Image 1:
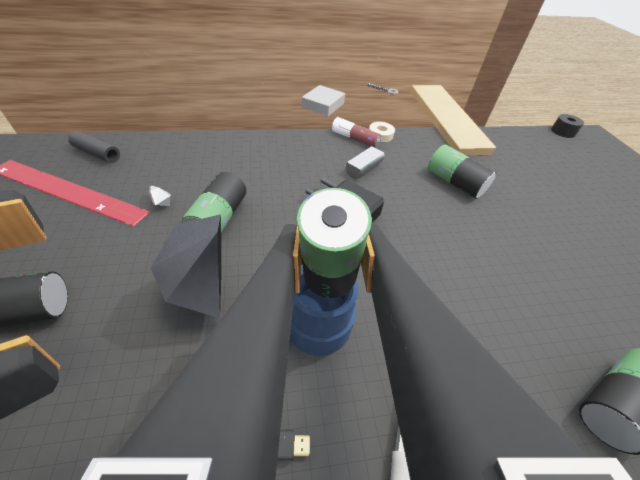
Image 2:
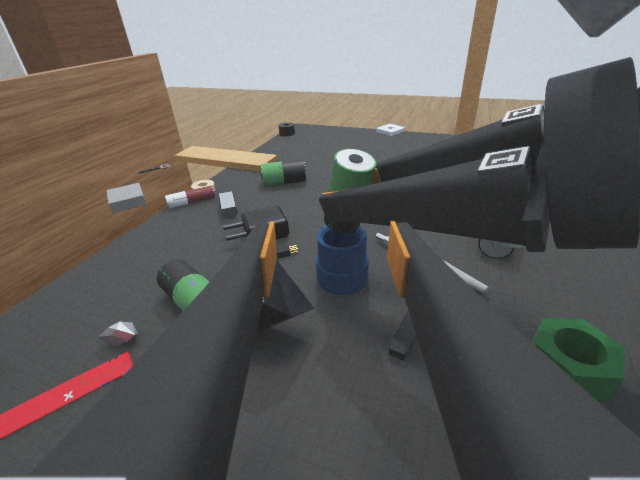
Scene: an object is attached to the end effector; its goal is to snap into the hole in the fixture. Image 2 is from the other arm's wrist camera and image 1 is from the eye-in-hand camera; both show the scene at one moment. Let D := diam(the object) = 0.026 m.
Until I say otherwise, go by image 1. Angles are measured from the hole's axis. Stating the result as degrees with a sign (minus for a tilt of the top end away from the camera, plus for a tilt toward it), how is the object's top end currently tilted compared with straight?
+14.0°
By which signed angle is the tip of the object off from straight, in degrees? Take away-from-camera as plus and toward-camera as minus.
+14.0°
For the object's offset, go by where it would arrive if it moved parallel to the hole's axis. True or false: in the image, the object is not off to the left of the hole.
True
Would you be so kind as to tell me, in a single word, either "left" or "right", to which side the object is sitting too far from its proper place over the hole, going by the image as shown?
right
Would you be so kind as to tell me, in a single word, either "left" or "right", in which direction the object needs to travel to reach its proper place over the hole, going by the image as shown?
left
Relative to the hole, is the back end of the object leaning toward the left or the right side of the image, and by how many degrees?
Toward the left side, 1.9 degrees
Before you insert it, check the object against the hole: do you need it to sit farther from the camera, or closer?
Closer
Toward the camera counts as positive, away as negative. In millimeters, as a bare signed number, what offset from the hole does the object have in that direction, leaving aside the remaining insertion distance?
-1
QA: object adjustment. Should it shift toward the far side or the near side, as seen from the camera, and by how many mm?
Near side, 1 mm
